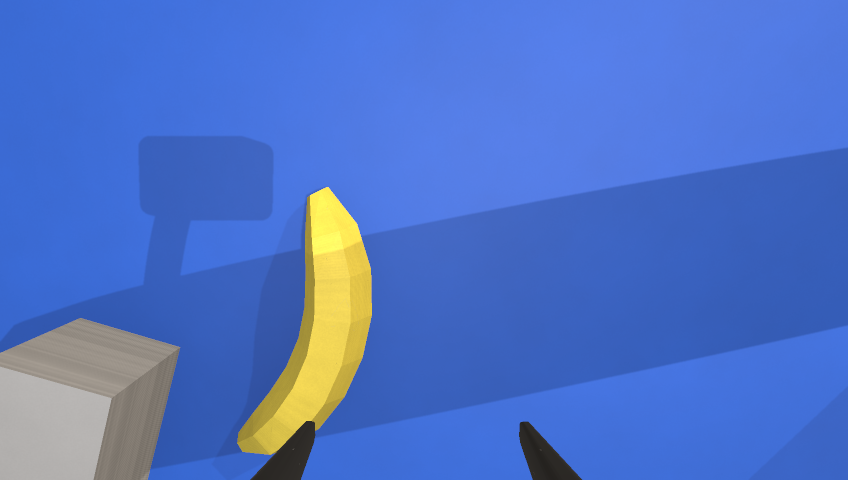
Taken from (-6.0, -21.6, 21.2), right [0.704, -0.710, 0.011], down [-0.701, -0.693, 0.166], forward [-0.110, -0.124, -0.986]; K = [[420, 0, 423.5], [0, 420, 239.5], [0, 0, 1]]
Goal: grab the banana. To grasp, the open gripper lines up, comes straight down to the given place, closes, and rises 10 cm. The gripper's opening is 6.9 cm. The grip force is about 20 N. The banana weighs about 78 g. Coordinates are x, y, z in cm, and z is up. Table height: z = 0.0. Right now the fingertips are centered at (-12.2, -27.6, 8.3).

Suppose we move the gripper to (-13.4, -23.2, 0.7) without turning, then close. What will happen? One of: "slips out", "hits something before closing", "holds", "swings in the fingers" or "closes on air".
holds

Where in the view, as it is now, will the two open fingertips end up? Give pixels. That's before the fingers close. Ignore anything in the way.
(270, 298) and (407, 299)

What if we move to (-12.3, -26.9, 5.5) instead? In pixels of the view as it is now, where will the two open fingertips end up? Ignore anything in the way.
(316, 377) and (488, 378)

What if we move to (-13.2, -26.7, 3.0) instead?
(313, 361) and (463, 361)
